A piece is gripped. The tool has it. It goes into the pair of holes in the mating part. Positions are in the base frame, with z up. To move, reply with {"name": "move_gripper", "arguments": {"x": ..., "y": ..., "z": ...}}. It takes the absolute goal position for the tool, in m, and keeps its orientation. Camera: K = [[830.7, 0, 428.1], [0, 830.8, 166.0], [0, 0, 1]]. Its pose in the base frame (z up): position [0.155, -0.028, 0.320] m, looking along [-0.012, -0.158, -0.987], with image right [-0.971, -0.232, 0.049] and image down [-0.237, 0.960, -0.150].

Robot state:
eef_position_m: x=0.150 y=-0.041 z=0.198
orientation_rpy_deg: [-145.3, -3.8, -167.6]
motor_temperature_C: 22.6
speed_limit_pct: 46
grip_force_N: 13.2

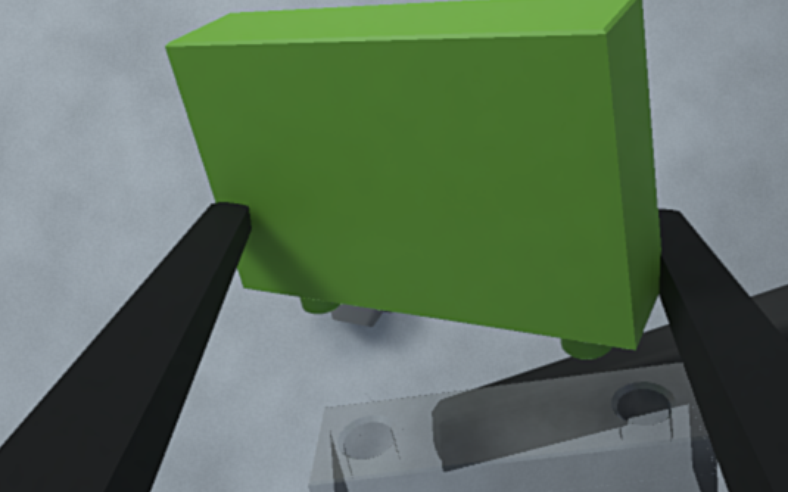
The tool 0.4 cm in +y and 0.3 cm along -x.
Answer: {"name": "move_gripper", "arguments": {"x": 0.147, "y": -0.037, "z": 0.198}}

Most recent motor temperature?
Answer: 22.6 C
